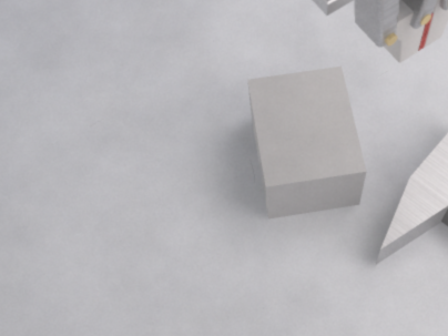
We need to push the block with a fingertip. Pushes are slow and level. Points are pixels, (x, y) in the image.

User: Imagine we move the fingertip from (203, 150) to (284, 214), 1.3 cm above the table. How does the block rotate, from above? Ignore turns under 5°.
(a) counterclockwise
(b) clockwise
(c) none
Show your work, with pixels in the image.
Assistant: In the image, it goes mostly right.
The center of mass is at (304, 143). Projected to the push's height, it's at (304, 149).
The push's line passes below the center of mass.
Pushing right, below the center of mass, turns it counterclockwise.
Answer: a
